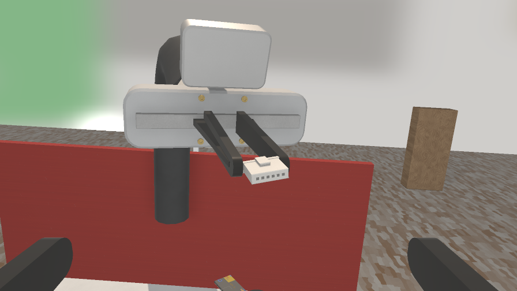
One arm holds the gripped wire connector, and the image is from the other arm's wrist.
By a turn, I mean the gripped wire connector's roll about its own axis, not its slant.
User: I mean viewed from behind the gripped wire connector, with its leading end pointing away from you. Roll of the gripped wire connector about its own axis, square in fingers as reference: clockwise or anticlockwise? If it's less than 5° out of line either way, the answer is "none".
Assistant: clockwise

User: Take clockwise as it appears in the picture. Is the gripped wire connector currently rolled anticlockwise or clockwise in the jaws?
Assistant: anticlockwise

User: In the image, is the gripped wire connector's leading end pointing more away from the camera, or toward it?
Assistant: toward
